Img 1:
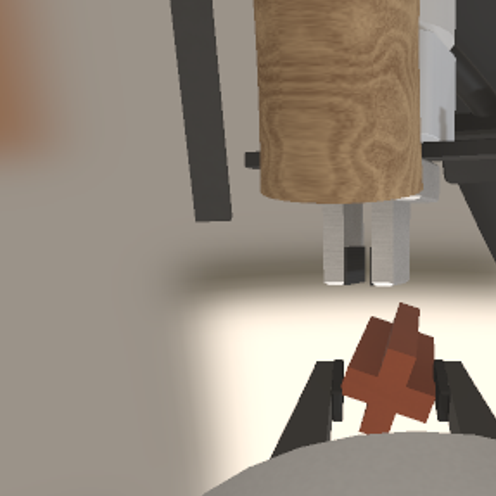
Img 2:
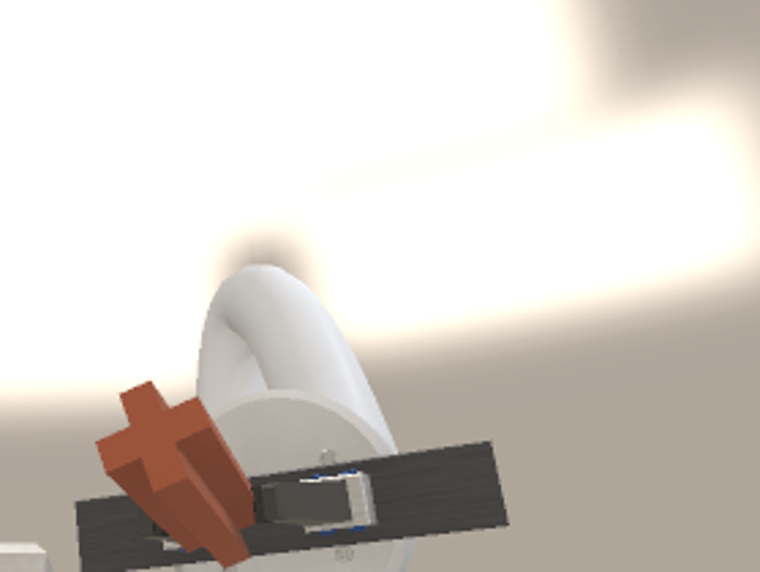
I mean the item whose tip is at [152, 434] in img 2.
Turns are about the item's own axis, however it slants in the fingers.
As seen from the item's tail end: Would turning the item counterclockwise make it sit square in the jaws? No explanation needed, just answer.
yes
